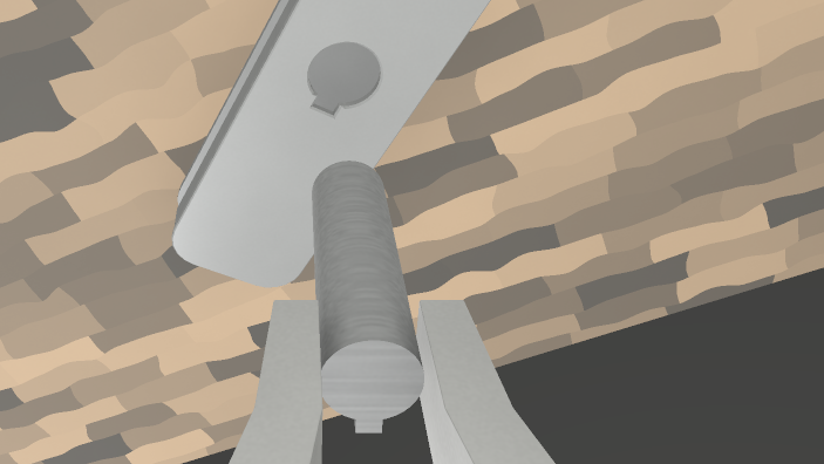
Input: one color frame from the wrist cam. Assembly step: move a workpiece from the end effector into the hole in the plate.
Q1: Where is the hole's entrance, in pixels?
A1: [344, 76]
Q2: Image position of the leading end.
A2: [348, 193]
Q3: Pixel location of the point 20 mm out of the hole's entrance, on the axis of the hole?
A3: [352, 116]
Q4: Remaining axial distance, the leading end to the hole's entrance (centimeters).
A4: 3.7 cm
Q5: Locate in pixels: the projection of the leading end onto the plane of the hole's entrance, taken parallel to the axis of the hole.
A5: [335, 108]
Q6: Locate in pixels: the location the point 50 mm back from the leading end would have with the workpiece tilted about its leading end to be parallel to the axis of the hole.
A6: [374, 365]
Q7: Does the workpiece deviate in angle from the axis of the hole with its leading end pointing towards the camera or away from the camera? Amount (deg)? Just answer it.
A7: Away, 9°
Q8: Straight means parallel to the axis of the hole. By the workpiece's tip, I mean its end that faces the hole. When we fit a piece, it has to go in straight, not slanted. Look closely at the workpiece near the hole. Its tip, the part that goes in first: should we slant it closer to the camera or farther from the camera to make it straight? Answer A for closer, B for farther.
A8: A
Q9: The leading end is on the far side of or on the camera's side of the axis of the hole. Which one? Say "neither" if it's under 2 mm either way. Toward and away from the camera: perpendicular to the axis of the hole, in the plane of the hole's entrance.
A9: Far side
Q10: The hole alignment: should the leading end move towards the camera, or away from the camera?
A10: Towards
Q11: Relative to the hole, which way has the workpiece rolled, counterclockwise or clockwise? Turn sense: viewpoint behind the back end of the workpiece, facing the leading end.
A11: Counterclockwise
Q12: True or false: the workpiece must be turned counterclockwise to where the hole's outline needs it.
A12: False
